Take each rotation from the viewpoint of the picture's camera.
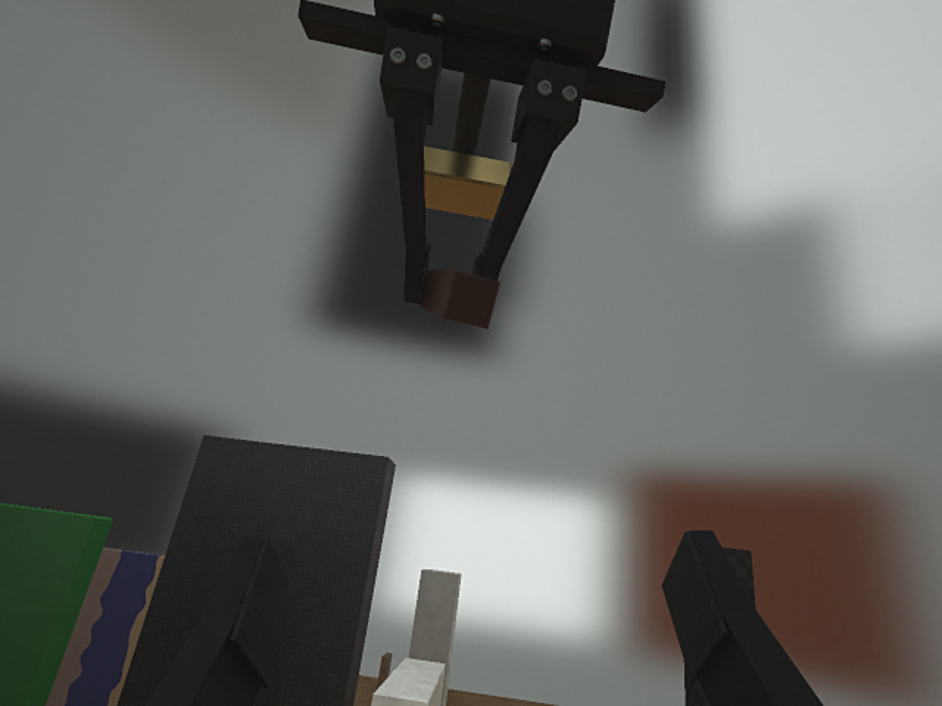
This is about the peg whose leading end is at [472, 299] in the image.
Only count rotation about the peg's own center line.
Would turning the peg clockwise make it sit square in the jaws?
No
